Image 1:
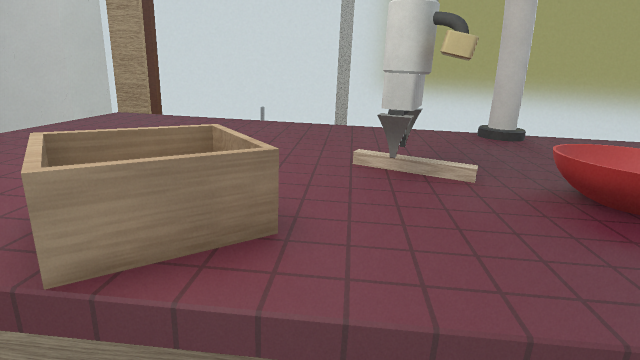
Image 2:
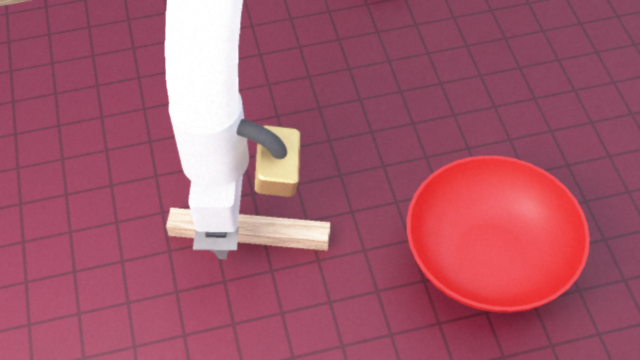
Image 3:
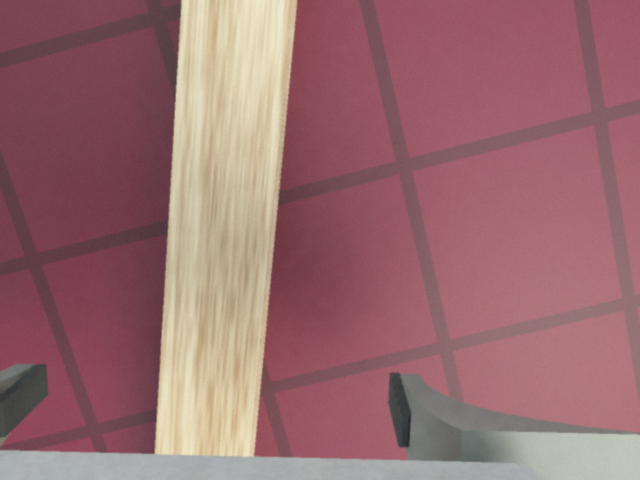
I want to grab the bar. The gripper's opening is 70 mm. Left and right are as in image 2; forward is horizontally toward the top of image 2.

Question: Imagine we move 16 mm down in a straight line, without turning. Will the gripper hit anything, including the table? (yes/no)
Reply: no
